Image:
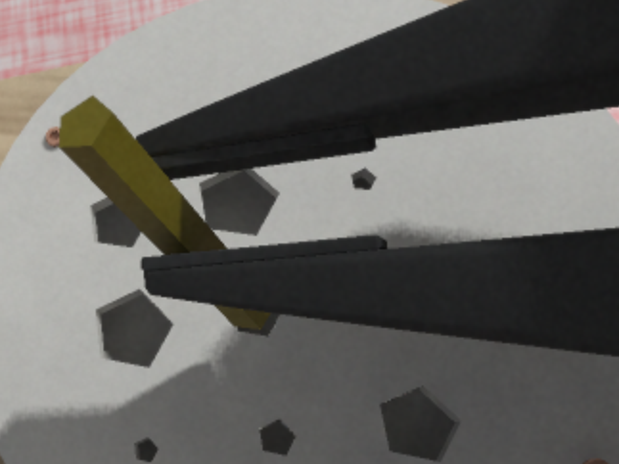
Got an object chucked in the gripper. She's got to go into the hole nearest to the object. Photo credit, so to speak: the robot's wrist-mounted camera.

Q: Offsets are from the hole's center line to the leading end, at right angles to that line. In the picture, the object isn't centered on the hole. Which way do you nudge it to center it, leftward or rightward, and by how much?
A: Rightward, 0.7 mm

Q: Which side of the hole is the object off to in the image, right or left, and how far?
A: Left, 0.7 mm

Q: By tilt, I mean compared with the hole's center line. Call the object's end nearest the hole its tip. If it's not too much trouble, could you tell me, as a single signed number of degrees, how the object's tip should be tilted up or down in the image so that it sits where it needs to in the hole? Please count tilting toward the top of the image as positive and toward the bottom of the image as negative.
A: +13°

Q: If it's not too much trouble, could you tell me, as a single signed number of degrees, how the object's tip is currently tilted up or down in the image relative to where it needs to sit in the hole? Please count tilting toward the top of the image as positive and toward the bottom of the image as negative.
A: -13°

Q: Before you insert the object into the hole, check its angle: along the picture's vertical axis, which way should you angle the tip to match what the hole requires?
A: Up

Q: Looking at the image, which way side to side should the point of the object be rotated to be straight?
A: Left

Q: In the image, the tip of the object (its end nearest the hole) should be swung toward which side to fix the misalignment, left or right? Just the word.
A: left

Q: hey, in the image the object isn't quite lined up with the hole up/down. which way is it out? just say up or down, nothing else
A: down
